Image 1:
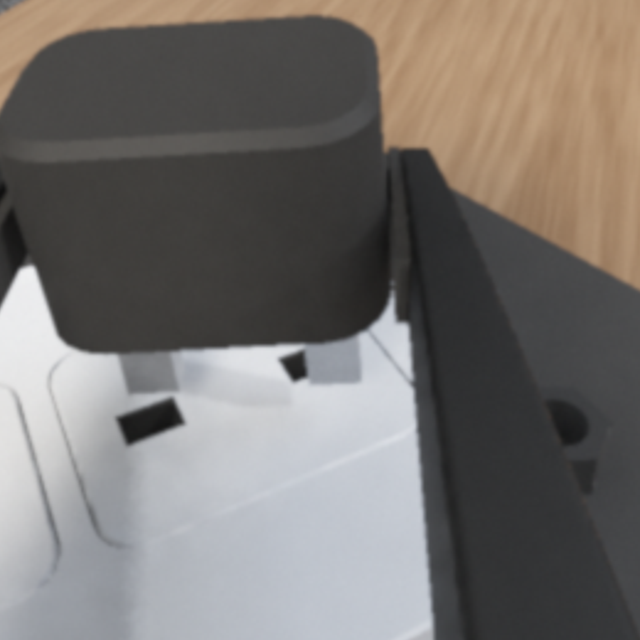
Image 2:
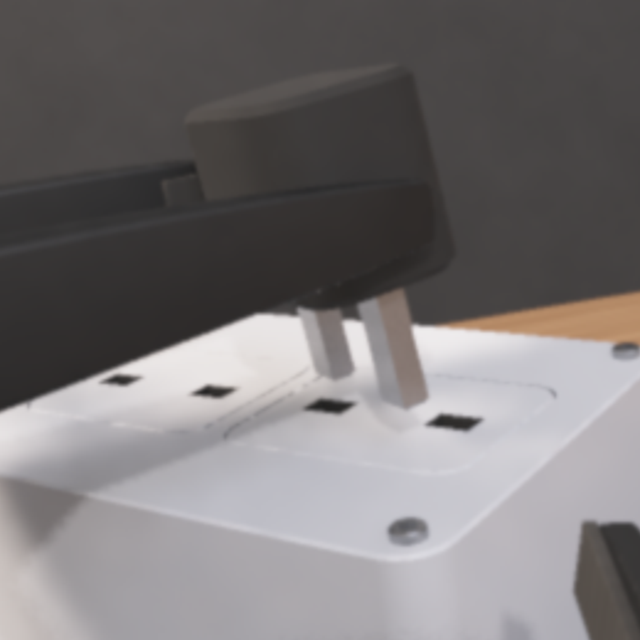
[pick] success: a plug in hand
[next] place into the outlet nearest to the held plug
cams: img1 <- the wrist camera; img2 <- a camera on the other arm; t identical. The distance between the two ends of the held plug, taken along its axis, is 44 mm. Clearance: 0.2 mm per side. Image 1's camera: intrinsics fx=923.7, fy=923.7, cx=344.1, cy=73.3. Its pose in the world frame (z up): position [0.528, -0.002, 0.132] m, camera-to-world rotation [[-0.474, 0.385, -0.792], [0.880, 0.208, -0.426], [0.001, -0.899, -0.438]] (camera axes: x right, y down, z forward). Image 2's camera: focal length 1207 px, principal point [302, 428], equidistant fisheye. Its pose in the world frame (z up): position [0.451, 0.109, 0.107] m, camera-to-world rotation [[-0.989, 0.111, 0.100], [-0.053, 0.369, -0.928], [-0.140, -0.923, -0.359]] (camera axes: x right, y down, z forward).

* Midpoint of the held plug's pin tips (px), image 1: [246, 378]
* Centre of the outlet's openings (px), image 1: [233, 389]
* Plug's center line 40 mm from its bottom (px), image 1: [196, 107]
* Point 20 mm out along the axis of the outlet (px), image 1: [224, 264]
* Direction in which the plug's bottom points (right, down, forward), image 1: [0.07, 0.85, 0.52]
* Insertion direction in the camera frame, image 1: [0.00, 0.90, 0.44]
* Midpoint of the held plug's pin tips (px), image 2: [369, 388]
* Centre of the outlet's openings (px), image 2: [390, 413]
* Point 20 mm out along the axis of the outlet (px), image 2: [373, 283]
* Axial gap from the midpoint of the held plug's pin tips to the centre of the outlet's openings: 5.8 mm
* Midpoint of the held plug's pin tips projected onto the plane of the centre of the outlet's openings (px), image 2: [374, 425]
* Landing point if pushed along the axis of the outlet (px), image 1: [248, 413]

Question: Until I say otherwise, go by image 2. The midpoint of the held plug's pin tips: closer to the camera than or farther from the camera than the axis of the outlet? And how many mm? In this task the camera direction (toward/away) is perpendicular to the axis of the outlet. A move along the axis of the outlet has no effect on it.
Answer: Closer, 3.8 mm

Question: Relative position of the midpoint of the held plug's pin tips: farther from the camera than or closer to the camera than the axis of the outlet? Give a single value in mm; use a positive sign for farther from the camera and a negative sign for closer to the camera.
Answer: -3.8

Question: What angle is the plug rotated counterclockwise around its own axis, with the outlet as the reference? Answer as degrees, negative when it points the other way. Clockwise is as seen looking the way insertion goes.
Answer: -28

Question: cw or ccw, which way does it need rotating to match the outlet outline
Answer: ccw

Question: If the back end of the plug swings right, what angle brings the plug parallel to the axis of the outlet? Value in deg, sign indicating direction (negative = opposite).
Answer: 7

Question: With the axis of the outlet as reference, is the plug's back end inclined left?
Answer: Yes

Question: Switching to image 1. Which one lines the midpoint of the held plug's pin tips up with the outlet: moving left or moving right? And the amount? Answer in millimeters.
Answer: Left, 1.7 mm

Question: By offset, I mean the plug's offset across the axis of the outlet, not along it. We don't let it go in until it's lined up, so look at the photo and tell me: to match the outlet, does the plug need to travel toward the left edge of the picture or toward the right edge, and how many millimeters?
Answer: Toward the left edge, 1.7 mm

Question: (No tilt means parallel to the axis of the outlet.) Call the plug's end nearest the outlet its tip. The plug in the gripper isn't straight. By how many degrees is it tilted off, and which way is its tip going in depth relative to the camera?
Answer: 5°, tip away from the camera

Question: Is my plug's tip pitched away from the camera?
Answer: Yes.
